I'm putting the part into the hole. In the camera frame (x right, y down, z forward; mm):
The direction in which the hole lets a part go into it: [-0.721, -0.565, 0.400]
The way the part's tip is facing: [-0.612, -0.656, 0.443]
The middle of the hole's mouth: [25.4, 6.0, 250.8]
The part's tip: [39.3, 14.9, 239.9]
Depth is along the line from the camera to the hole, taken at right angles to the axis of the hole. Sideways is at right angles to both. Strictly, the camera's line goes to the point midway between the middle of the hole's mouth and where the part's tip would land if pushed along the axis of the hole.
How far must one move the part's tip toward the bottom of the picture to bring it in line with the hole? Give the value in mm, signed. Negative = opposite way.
2
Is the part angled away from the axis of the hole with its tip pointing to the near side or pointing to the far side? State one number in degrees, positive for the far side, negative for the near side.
3.3
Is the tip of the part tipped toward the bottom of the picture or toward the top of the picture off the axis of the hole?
Up
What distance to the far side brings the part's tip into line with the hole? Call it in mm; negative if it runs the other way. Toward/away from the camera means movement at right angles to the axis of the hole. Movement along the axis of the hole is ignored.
3
